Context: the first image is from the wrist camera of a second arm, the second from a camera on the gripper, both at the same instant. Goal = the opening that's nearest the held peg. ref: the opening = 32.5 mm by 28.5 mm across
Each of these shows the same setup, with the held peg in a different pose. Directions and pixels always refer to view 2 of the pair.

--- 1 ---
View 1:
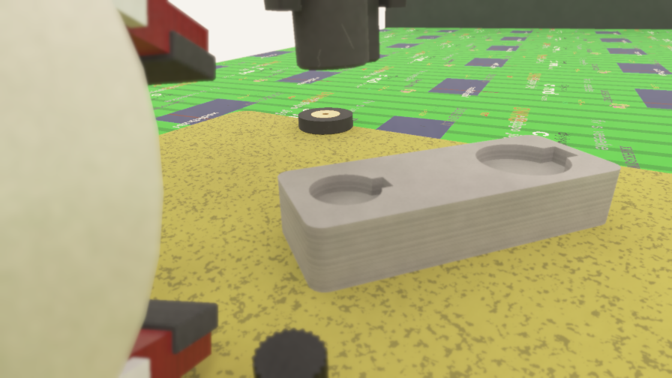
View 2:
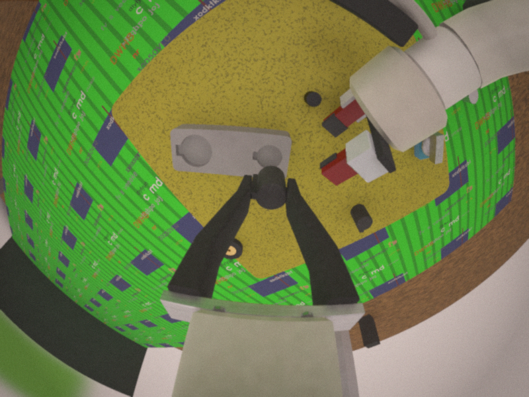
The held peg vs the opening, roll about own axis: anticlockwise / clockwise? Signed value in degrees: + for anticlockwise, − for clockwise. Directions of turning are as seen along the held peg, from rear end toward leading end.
2
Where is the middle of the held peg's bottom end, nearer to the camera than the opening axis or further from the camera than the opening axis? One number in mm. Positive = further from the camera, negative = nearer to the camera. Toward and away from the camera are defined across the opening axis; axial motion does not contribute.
2.5
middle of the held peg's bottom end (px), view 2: (271, 177)
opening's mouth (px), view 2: (269, 157)
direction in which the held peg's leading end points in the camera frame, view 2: [0.02, -0.56, 0.83]

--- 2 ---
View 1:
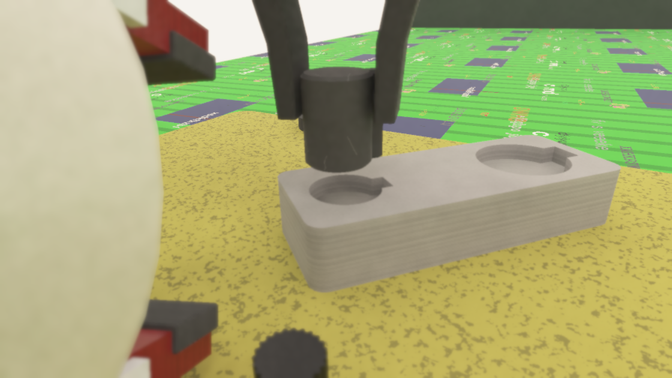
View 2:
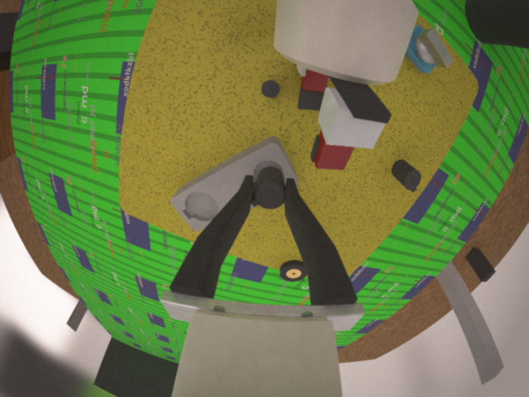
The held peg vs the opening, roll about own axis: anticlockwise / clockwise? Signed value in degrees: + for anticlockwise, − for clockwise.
-1
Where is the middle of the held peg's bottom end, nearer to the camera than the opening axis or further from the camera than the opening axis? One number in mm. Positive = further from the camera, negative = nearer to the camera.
-1.3
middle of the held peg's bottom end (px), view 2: (270, 178)
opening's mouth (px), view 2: (268, 174)
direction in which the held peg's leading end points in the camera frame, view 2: [0.04, -0.52, 0.85]

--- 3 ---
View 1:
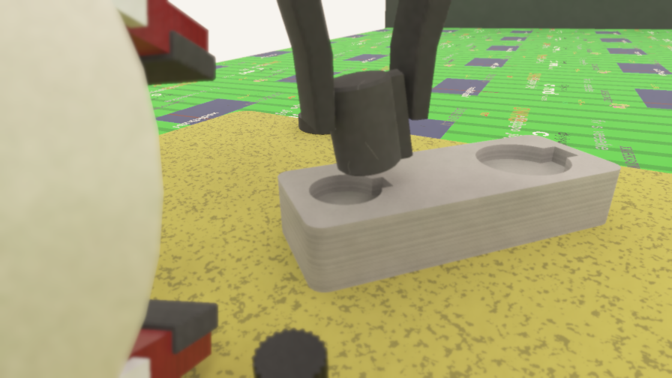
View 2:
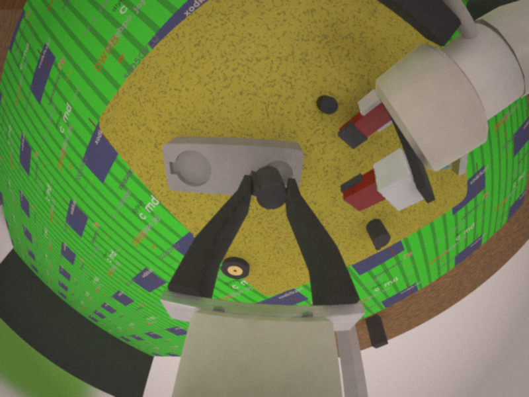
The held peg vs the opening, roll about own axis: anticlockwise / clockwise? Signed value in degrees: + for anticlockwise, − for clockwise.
-17
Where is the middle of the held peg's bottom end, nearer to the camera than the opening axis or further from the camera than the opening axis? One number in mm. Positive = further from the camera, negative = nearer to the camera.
-0.7
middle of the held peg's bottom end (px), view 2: (267, 177)
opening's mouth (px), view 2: (277, 174)
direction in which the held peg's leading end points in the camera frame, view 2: [-0.12, -0.55, 0.82]
